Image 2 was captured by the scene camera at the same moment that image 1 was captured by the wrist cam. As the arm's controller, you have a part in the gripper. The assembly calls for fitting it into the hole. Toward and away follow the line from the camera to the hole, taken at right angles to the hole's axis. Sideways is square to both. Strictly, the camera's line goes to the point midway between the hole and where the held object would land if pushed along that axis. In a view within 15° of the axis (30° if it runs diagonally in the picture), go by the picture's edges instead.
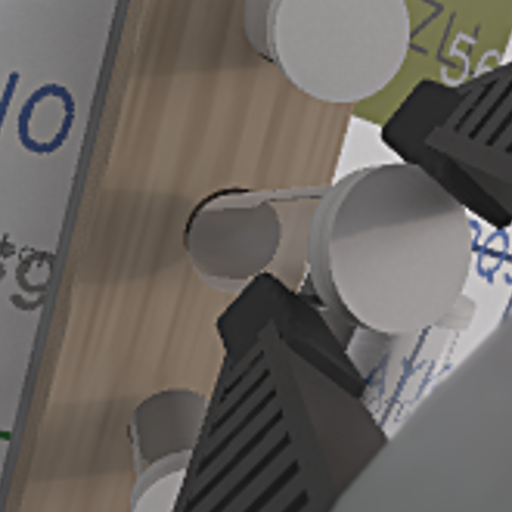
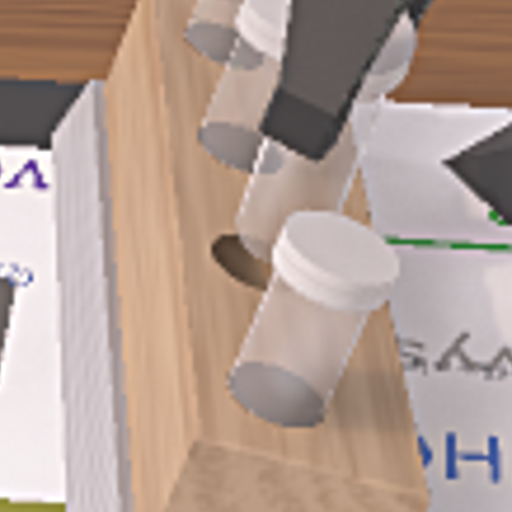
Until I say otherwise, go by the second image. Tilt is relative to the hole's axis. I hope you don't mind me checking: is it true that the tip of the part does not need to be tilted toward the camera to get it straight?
No
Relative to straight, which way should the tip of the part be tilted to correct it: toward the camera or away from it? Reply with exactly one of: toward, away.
toward
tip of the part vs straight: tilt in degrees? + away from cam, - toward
+20°
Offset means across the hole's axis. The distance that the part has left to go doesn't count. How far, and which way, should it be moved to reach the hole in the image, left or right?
1.7 mm left
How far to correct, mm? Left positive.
1.7 mm
